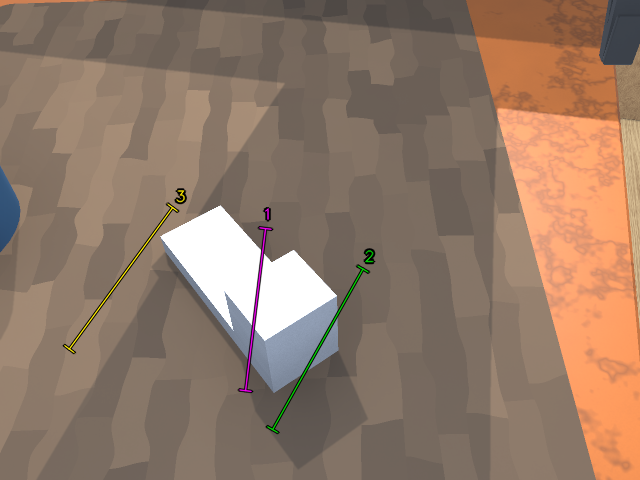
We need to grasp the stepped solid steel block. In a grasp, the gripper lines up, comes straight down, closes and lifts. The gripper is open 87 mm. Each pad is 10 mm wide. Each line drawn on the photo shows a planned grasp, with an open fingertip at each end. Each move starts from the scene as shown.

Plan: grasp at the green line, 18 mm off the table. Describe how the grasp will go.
It slips out as the fingers close.

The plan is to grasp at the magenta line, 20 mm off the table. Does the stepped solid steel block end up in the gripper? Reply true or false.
false
